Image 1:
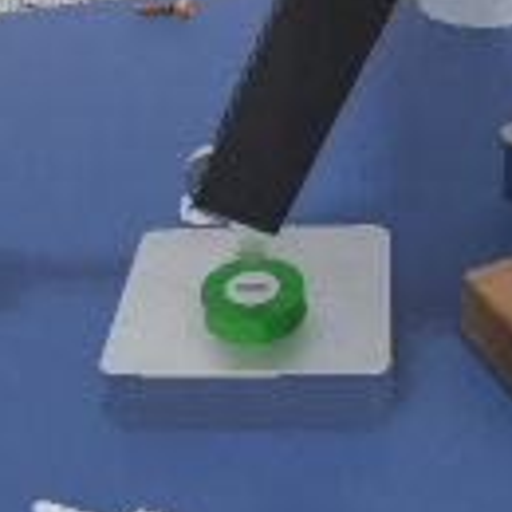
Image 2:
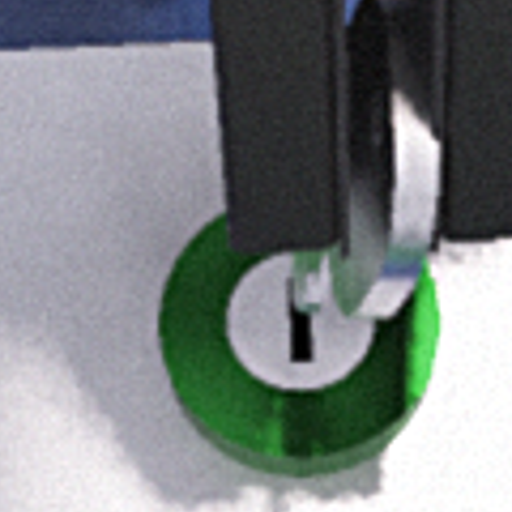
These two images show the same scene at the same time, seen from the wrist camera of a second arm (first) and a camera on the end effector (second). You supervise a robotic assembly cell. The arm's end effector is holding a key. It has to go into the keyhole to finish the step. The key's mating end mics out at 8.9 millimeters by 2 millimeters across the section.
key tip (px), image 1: (252, 265)
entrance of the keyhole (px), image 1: (252, 287)
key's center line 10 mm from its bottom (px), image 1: (247, 241)
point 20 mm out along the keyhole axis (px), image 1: (244, 228)
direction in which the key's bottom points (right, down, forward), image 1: [0.08, 0.66, 0.75]
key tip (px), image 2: (301, 285)
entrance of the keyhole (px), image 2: (300, 319)
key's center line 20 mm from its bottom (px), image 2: (345, 208)
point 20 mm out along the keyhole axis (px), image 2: (296, 247)
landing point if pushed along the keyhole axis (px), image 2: (303, 312)
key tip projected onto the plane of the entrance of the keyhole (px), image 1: (255, 288)
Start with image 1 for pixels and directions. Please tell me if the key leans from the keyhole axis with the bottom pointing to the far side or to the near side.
far side
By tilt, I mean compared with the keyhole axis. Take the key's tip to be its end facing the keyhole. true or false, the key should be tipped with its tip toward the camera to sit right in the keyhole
true
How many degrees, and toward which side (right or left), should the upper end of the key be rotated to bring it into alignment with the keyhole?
3° to the right
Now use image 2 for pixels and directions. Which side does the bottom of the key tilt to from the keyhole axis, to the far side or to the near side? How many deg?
far side, 1°
